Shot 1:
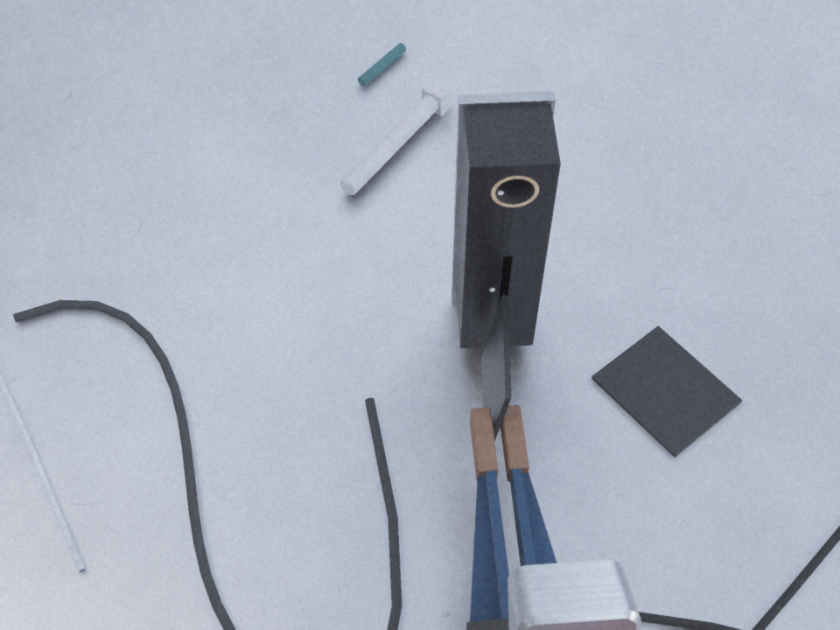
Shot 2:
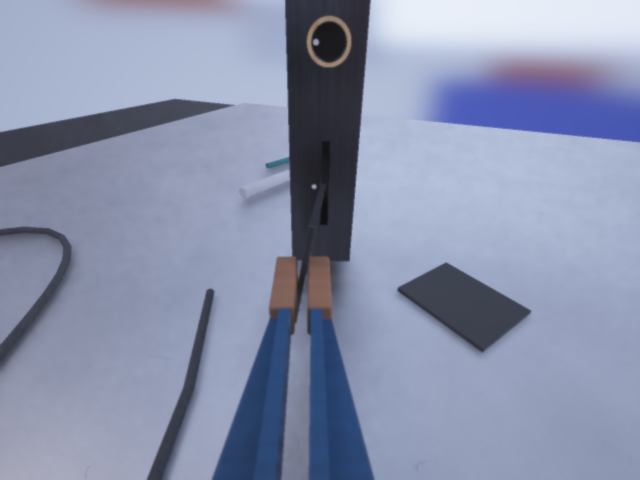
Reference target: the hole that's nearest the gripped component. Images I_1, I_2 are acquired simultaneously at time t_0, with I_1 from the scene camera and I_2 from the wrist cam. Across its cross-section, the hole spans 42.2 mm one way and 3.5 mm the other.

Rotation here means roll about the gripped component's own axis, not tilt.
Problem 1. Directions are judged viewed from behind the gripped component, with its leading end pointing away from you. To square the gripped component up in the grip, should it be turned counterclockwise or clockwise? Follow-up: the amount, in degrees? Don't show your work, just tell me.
Counterclockwise, 9.5°
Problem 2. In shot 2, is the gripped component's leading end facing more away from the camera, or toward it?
Away
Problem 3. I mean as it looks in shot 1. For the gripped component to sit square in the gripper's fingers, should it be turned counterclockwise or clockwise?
Counterclockwise
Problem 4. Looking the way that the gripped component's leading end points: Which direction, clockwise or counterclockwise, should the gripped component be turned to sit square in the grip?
Counterclockwise
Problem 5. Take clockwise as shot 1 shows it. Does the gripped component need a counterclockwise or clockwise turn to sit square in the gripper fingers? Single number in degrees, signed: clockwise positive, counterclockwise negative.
-9.5
